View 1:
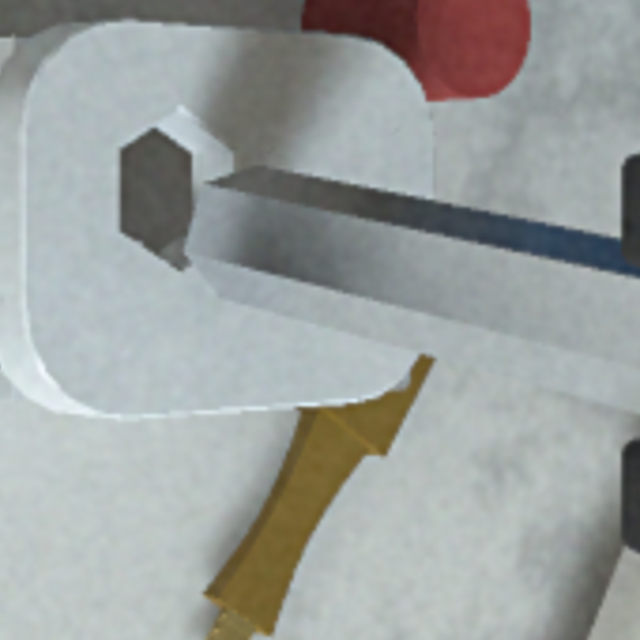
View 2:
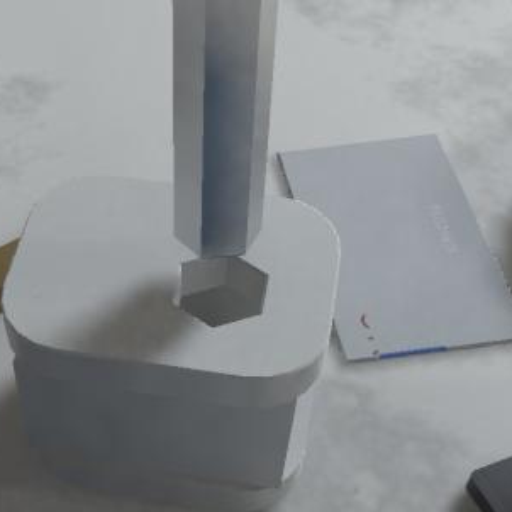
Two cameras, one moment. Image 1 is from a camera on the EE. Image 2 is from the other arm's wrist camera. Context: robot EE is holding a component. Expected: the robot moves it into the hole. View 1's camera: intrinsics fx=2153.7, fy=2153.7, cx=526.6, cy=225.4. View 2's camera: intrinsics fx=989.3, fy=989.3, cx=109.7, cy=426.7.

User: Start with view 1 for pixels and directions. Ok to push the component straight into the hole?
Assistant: Not yet. Tilt the component's rear end 8° up in the image and 2° toward the camera, pivoting on its tip. Turn it 13° counterclockwise, as seen from its rear end. Shift the component 4.2 mm up in the image and 1.3 mm toward the camera. Then slide it straight in.
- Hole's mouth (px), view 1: (180, 189)
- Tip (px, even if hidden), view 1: (233, 230)
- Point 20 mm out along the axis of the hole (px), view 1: (301, 186)
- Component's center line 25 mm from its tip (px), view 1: (401, 270)
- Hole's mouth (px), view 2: (219, 288)
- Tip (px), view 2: (217, 237)
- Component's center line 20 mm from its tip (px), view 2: (221, 123)
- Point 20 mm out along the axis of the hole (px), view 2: (226, 195)
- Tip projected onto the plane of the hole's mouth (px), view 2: (215, 268)
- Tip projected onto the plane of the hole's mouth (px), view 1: (191, 229)
